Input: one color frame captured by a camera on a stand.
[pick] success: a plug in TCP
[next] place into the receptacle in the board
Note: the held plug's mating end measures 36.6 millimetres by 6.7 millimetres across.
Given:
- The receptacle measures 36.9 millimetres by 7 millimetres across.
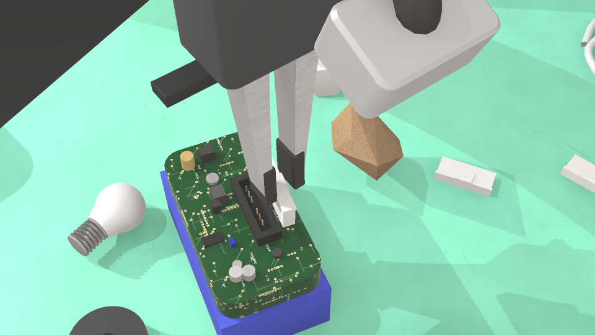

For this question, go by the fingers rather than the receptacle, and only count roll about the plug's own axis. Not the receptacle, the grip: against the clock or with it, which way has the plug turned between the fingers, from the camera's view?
with
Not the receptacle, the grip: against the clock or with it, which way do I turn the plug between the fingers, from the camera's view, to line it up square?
against
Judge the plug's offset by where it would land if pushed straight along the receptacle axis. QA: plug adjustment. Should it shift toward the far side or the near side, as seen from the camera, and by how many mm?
Far side, 3.8 mm
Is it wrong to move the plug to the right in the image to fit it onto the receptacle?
Yes
